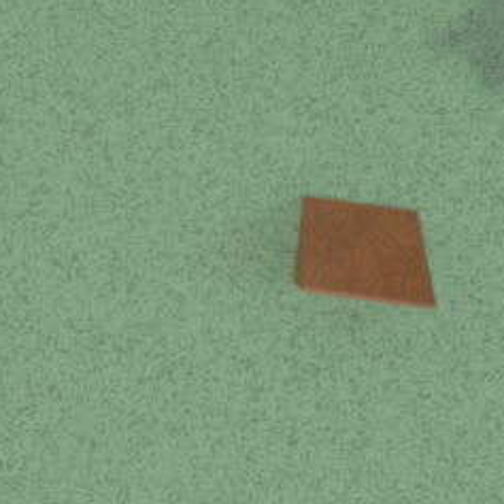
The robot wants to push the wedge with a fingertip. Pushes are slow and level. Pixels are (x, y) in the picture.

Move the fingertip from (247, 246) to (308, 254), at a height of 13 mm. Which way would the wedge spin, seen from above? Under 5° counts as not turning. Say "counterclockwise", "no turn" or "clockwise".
no turn
